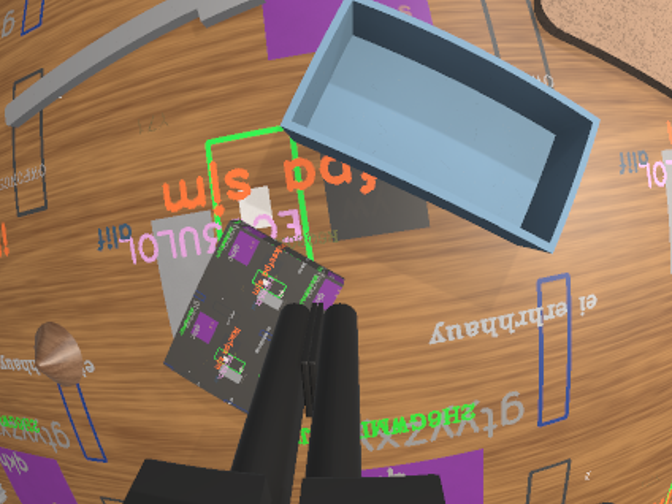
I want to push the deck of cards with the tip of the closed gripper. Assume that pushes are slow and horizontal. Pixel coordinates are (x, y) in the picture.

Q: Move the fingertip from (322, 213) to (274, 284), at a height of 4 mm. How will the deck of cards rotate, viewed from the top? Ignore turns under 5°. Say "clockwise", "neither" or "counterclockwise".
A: neither
